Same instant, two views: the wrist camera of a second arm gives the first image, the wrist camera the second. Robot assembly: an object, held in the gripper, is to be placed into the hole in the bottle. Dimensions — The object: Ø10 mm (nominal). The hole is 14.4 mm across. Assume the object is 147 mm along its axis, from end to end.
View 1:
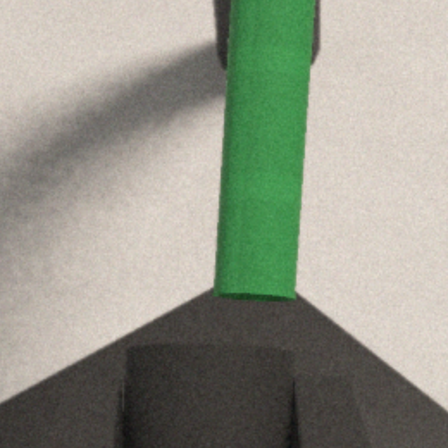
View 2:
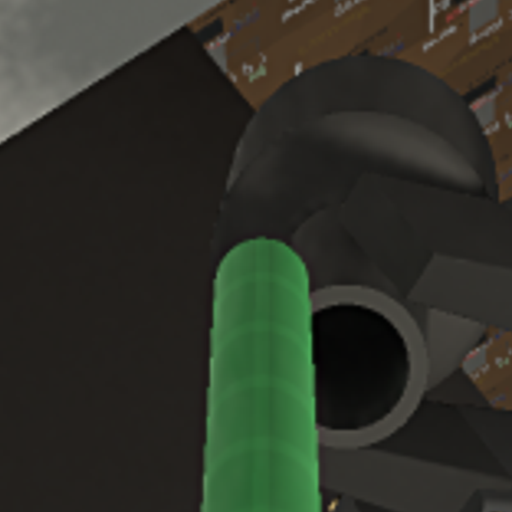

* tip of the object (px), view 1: (254, 297)
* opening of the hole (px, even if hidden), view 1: (209, 352)
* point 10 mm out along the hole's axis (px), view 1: (211, 260)
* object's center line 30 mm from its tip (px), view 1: (270, 44)
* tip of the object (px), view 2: (261, 286)
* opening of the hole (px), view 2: (345, 368)
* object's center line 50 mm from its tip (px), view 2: (261, 471)
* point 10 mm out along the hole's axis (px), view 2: (342, 401)
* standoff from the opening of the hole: 8.0 mm
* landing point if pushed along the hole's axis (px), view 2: (266, 262)
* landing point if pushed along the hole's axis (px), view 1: (252, 363)

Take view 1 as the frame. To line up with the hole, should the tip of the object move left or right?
left

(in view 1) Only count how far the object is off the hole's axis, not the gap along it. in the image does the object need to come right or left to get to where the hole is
left

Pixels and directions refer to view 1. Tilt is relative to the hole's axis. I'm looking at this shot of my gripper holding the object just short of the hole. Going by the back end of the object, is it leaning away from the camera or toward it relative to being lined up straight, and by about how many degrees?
Toward the camera, 3°

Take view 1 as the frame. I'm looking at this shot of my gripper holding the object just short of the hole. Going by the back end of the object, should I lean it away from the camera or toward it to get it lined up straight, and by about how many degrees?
Away from the camera, 3°

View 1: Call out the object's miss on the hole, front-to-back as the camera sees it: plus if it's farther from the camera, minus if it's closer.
+13.7 mm

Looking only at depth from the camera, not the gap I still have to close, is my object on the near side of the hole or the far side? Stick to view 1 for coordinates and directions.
It's on the far side.

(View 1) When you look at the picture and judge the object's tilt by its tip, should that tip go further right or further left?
The tip should go further right.

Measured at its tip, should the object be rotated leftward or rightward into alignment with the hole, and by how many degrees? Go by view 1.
Rightward, 2°
